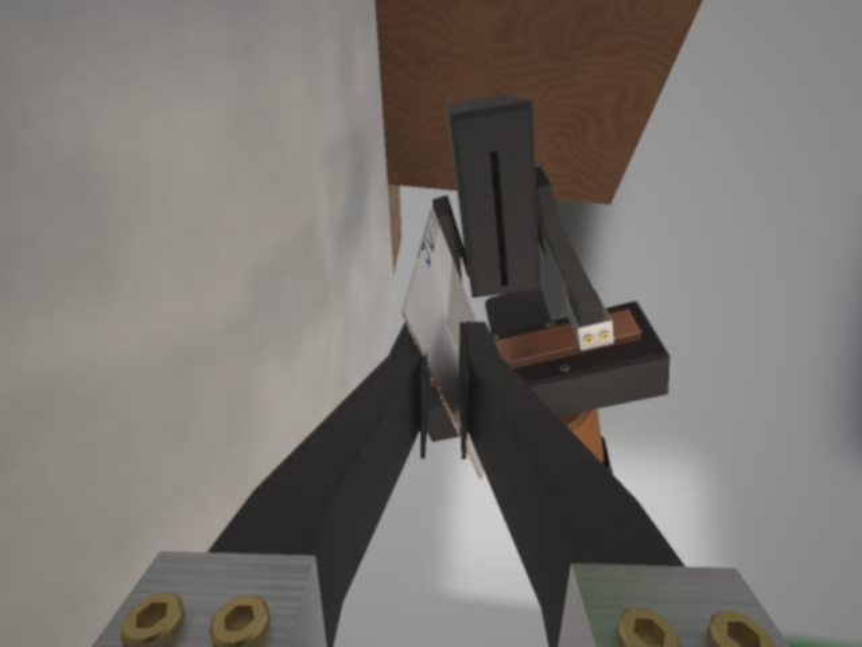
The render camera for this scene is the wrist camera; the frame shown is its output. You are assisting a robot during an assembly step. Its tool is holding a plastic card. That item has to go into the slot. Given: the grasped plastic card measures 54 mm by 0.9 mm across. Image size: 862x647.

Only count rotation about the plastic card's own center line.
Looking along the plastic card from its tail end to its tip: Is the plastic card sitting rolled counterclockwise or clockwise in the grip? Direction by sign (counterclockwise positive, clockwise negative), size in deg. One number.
21
